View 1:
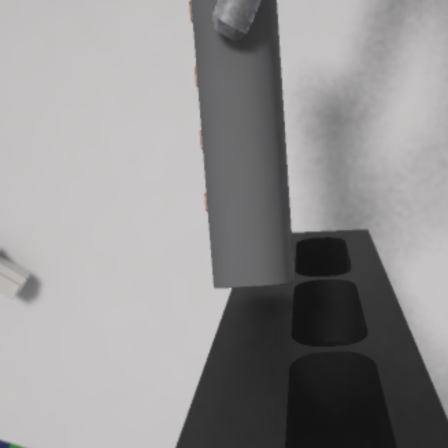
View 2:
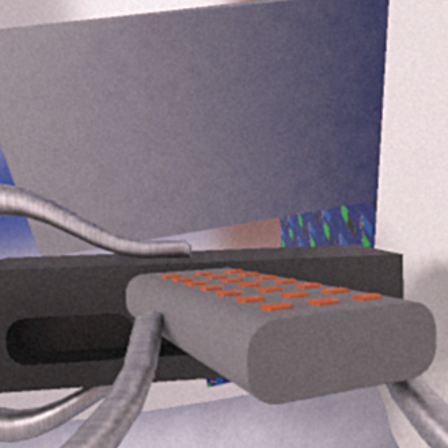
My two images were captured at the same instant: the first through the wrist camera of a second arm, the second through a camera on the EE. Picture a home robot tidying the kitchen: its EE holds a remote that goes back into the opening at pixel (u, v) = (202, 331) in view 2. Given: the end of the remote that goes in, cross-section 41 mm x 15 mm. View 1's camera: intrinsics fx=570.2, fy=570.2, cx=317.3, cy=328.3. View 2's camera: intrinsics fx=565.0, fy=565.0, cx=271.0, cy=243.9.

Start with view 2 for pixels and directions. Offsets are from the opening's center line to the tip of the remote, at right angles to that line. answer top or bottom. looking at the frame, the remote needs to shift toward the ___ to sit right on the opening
bottom
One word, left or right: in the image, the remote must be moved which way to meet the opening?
right
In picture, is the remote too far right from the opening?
No
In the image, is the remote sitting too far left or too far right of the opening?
Left
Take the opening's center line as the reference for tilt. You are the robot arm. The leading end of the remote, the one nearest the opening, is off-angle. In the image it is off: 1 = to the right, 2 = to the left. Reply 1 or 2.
2
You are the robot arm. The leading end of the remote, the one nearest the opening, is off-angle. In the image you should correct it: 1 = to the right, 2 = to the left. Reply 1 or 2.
1
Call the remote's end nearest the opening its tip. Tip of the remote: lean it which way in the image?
Right
